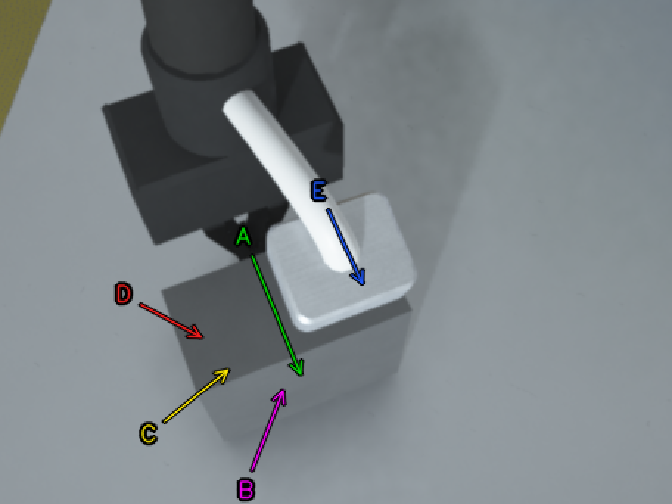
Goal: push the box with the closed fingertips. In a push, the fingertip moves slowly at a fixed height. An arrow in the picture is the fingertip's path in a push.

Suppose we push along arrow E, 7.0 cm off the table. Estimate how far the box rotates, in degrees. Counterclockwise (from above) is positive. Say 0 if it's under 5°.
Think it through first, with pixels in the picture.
The push goes from [328, 209] to [362, 283].
In the picture, it goes mostly down.
The center of mass is at [290, 335]. Projected to the push's height, it's at [288, 320].
The push's line passes right of the center of mass.
Pushing down, right of the center of mass, turns it clockwise.
Answer: -24
